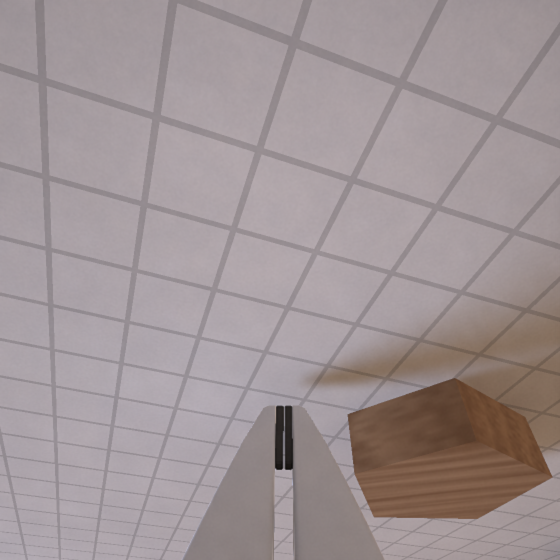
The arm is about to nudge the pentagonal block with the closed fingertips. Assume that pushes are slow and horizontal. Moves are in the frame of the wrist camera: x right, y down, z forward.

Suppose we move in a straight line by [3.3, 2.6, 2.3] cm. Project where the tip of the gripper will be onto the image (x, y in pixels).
[384, 467]

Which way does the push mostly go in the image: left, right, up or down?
right

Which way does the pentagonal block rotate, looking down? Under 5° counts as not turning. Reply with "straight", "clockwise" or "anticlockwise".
anticlockwise

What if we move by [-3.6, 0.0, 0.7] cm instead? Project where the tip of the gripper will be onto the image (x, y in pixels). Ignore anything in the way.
[159, 402]
